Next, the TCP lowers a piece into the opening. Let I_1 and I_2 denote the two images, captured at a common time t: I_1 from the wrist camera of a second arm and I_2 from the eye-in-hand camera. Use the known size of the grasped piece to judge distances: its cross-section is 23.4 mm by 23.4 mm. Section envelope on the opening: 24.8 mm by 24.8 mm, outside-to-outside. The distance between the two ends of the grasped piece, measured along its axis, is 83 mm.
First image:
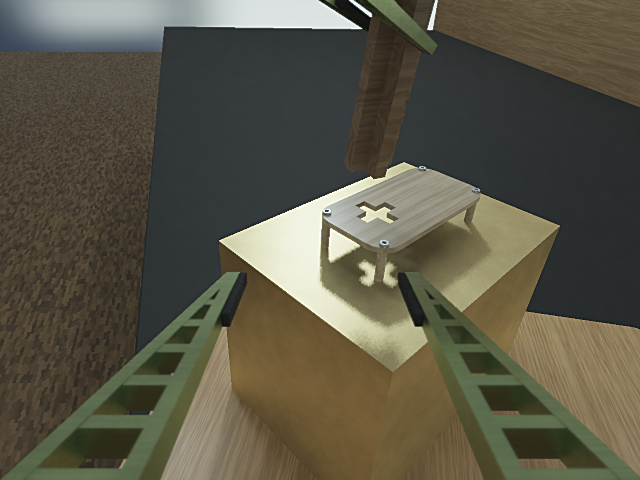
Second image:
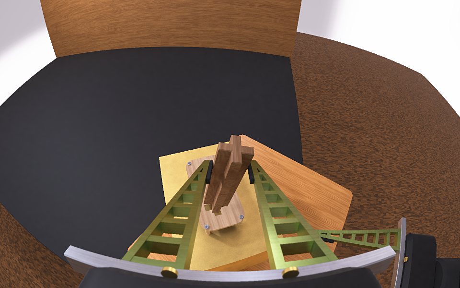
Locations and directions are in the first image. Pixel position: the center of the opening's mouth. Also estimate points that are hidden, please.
(376, 211)

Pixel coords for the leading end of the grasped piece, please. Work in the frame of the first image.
(367, 165)

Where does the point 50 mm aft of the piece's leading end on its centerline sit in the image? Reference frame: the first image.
(389, 68)

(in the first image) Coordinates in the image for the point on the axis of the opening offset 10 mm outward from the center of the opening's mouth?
(378, 195)

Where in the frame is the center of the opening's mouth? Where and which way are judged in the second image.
(215, 205)

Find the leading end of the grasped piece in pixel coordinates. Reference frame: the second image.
(215, 202)

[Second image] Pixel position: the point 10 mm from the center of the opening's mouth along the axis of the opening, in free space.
(215, 201)

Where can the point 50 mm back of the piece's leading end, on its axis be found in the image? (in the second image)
(226, 175)

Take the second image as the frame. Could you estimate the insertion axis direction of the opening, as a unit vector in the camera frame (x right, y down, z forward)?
[-0.03, 0.68, 0.73]

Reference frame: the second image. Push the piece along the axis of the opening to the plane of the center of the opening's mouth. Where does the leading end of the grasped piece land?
(216, 214)

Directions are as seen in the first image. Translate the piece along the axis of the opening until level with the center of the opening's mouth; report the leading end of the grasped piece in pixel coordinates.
(361, 216)

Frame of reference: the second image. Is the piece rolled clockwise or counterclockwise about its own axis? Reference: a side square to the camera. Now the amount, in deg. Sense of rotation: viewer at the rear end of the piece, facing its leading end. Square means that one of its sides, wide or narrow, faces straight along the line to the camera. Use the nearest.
counterclockwise, 17°

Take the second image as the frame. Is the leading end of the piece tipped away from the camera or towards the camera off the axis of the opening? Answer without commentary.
away

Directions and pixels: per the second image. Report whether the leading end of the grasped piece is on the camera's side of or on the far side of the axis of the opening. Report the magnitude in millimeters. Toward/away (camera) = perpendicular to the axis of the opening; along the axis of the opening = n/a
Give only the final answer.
camera's side, 10.6 mm

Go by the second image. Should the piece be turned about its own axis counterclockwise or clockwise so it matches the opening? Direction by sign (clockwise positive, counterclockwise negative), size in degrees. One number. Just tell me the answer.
-19

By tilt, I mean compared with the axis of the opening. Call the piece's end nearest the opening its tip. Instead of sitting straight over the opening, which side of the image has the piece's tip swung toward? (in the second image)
Left

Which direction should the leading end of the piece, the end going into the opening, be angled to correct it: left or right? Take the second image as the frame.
right

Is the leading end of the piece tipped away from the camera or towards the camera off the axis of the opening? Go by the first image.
away

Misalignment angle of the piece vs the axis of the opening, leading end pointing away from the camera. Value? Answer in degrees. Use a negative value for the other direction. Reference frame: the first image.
10
